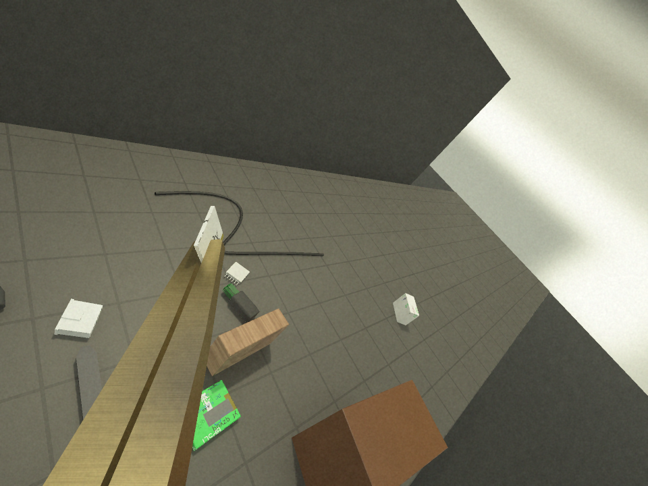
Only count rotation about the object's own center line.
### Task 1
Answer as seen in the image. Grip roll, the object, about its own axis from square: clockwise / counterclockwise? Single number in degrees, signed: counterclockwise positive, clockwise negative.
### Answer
-3
